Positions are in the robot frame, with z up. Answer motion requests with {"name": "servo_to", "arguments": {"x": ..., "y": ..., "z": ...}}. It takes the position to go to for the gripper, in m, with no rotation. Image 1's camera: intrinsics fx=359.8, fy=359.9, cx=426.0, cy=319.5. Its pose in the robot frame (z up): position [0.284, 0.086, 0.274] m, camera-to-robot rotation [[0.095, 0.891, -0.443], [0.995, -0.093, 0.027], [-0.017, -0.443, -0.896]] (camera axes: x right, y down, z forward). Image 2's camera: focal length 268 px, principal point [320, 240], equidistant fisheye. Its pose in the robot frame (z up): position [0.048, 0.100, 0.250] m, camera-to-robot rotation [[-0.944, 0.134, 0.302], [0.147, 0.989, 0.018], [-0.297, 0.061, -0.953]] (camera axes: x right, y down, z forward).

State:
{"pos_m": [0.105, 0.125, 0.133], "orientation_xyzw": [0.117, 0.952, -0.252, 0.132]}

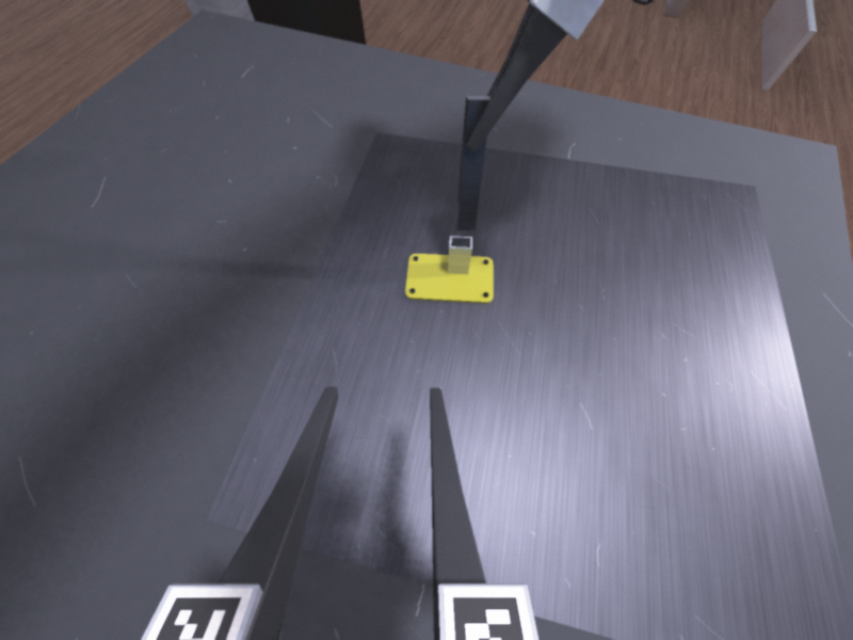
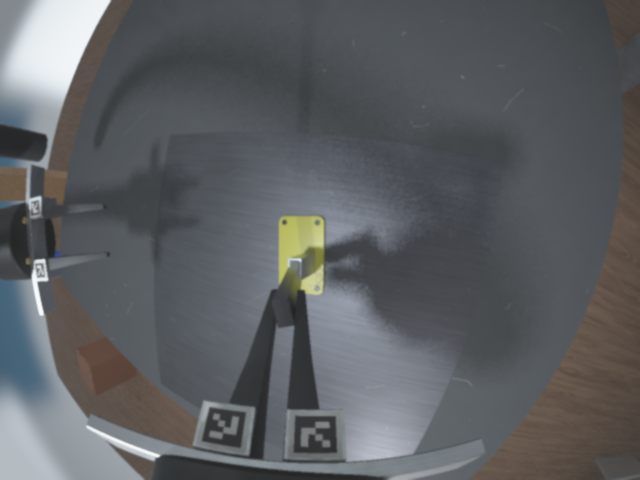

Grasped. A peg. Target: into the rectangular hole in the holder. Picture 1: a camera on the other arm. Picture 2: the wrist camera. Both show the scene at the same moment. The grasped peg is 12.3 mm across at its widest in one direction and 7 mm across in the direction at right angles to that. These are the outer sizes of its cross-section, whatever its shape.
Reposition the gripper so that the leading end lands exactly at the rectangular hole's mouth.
{"name": "servo_to", "arguments": {"x": 0.109, "y": 0.122, "z": 0.123}}

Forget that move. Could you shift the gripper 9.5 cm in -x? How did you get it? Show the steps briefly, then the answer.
Now at [0.105, 0.125, 0.133]
Move by [-0.095, 0.000, 0.000]
x: 0.105 - 0.095 = 0.010
y: 0.125 + 0.000 = 0.125
z: 0.133 + 0.000 = 0.133
Answer: {"name": "servo_to", "arguments": {"x": 0.010, "y": 0.125, "z": 0.133}}
